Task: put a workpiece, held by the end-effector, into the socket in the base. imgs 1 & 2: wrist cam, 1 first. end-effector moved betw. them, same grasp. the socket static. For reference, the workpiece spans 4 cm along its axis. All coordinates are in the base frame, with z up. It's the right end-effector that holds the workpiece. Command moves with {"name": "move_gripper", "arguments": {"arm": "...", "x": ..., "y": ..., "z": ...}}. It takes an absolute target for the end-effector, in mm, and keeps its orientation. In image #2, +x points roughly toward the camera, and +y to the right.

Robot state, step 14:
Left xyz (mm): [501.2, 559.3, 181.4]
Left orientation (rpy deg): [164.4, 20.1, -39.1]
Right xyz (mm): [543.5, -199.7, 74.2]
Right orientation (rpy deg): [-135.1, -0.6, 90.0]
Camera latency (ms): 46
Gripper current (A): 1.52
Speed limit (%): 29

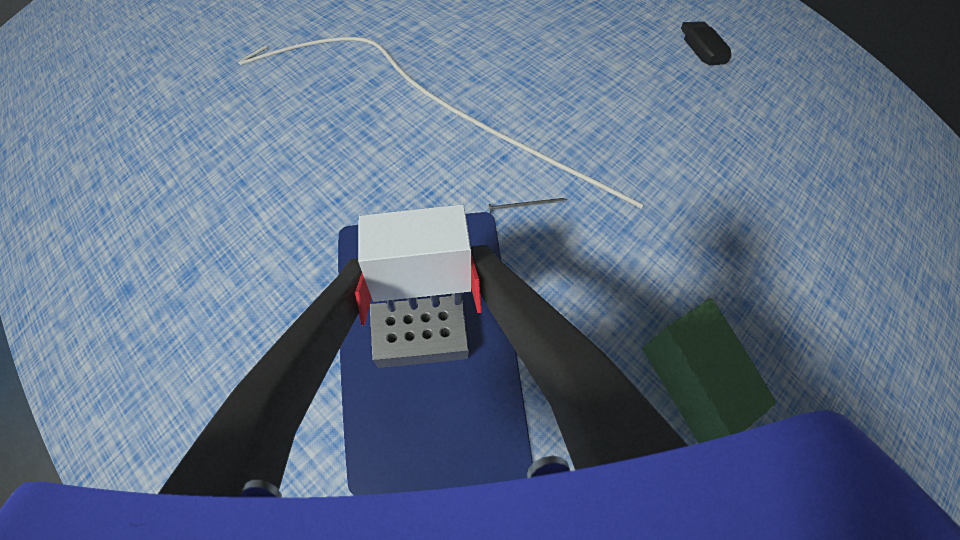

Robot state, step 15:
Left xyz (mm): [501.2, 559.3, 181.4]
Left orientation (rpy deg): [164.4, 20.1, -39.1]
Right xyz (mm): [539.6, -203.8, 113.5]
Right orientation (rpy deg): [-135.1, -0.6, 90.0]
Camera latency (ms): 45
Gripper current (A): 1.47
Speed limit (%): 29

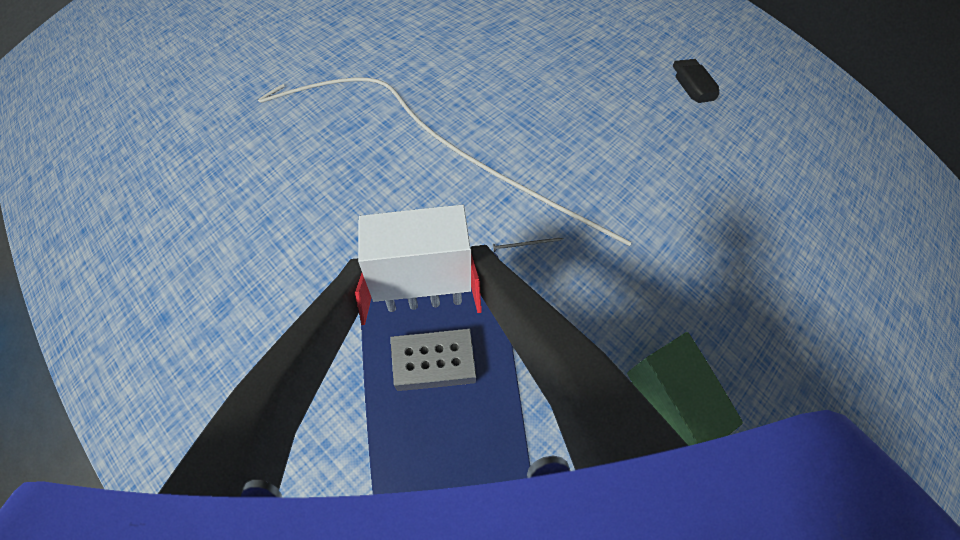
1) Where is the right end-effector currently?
[539.6, -203.8, 113.5]

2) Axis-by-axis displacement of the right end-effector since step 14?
[-3.9, -4.1, 39.3]

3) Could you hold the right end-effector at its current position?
{"name": "move_gripper", "arguments": {"arm": "right", "x": 539.6, "y": -203.8, "z": 113.5}}
